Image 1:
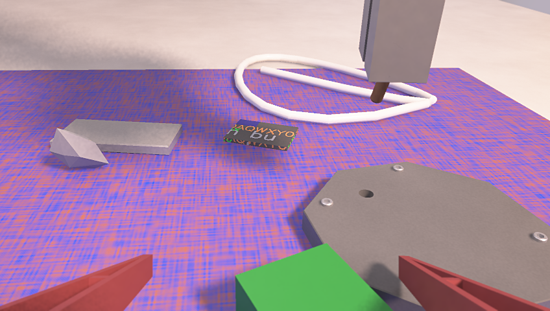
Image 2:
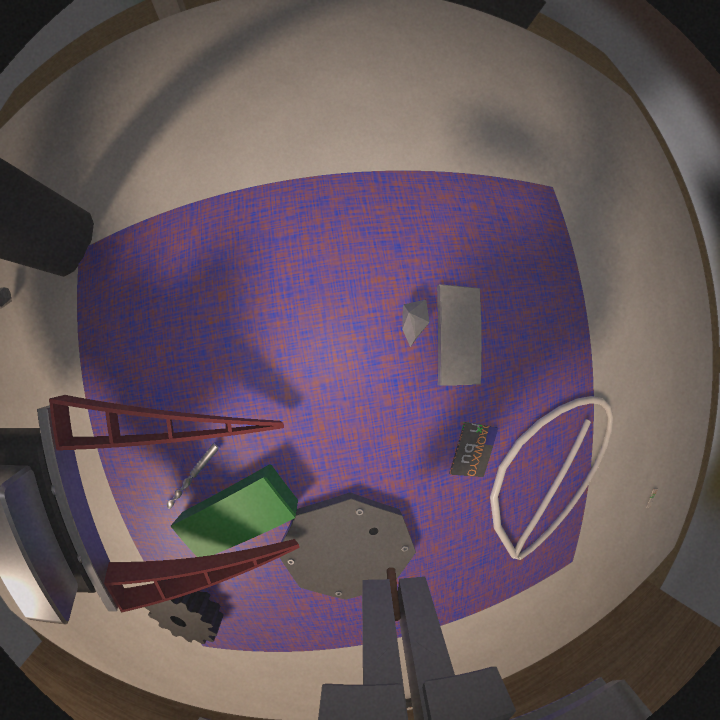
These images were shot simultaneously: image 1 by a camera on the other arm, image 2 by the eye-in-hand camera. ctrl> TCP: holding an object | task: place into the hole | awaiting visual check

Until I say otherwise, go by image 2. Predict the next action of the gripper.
Tilt the object's back end 9° right and 10° closer to the camera, pivoting on its leading end. Move the object 3 mm left and 1 mm farther from the camera. Then push it straight in.

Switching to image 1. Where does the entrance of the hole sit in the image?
(366, 193)

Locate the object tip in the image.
(375, 101)

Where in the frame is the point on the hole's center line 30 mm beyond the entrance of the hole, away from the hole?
(377, 117)

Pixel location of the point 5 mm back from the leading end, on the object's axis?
(380, 88)

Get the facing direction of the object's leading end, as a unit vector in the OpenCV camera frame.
[-0.22, 0.79, 0.56]

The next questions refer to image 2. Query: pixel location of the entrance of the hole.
(373, 531)

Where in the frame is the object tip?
(390, 568)

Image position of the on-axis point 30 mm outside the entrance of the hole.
(383, 564)

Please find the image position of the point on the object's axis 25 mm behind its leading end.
(395, 613)

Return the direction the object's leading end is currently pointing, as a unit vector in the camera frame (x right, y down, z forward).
[0.00, -0.22, 0.97]

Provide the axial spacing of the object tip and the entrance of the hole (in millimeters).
35 mm

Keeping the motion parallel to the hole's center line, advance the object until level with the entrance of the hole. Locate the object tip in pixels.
(377, 529)

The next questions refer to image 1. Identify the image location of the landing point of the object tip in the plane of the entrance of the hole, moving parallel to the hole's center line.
(361, 189)
